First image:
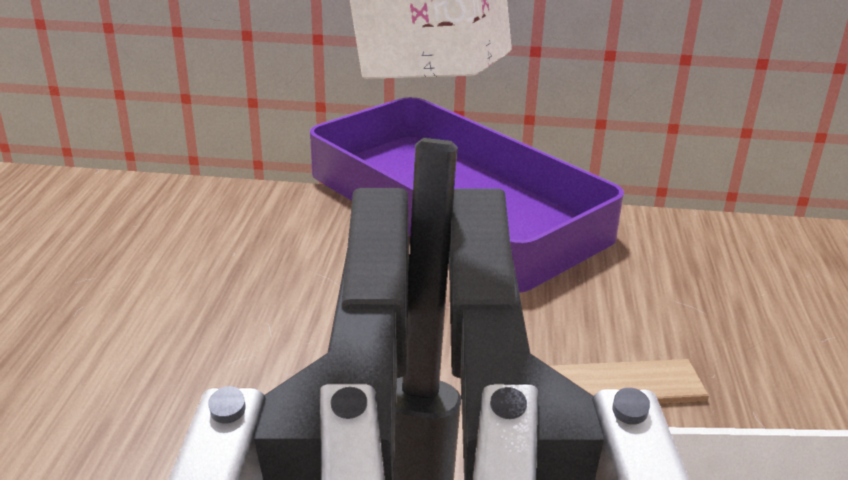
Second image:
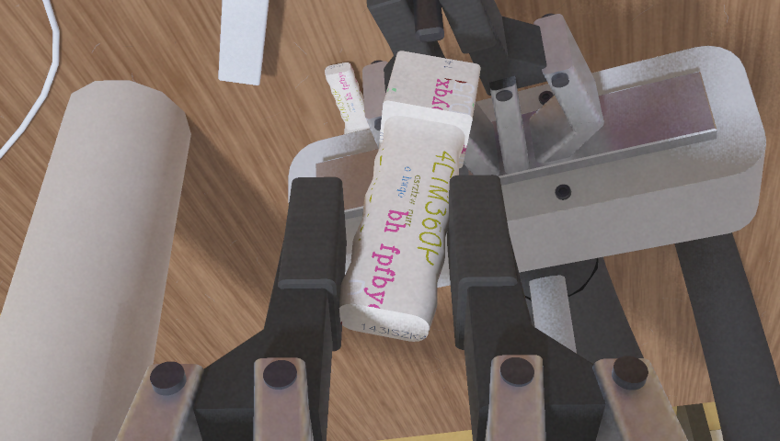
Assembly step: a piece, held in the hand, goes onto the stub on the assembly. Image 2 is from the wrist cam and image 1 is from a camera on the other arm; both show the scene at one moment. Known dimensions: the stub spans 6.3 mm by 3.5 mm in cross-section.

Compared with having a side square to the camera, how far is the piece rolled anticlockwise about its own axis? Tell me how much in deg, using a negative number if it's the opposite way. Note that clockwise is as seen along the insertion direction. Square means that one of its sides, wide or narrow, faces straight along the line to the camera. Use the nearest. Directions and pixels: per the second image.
3
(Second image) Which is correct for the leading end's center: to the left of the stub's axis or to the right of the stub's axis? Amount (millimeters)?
Right, 0.2 mm
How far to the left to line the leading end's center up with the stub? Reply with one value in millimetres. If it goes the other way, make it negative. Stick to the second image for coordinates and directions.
0.2
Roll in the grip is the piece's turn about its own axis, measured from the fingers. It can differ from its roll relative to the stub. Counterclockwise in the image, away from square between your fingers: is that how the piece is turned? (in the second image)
No
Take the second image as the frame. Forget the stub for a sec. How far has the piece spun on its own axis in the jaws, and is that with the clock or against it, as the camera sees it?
5 degrees with the clock
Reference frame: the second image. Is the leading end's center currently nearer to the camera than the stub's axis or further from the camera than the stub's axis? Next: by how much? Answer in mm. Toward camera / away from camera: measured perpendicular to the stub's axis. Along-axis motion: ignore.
Further, 3.4 mm
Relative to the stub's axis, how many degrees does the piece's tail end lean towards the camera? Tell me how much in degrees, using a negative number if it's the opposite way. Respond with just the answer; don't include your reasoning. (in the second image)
0
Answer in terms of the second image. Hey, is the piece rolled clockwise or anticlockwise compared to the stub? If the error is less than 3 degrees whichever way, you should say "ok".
Clockwise
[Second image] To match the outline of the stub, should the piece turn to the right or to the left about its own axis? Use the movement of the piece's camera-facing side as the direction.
Left
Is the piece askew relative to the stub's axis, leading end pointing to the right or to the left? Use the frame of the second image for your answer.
Right
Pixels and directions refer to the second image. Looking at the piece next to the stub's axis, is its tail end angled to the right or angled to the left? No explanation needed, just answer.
Left
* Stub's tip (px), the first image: [436, 141]
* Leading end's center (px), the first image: [438, 64]
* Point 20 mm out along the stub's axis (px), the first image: [445, 6]
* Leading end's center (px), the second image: [435, 84]
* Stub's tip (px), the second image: [430, 37]
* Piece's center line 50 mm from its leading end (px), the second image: [395, 265]
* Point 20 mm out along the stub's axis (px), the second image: [435, 93]
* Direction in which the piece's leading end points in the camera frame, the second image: [0.17, -0.73, 0.66]
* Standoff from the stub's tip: 12.5 mm
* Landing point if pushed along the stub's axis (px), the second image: [432, 50]
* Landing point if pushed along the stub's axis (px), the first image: [432, 148]
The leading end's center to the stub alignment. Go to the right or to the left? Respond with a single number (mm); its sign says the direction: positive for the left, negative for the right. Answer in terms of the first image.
-0.5
